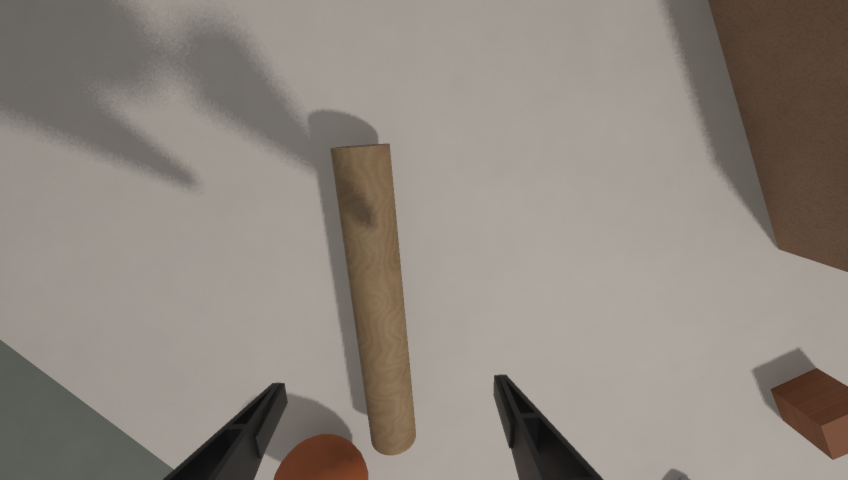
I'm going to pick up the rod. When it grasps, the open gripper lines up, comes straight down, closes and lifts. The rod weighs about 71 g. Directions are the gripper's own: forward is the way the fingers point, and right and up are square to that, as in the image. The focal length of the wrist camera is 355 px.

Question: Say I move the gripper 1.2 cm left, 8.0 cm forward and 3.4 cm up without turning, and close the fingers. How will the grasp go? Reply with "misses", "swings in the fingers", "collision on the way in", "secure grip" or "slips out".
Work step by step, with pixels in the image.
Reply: Open fingertips: (306, 230) and (439, 226)
Their height above the table: 1.7 cm
Way in: clear.
The fingers overlap it by 1.2 cm from their tips.
Width at the pads: 2.7 cm
Once gripped, the pads press on it about 15° from head-on.
Weight: about 71 g
Center of mass: (379, 310), 4.9 cm horizontally from the middle of where it's gripped
The pads can hold that.
Answer: secure grip
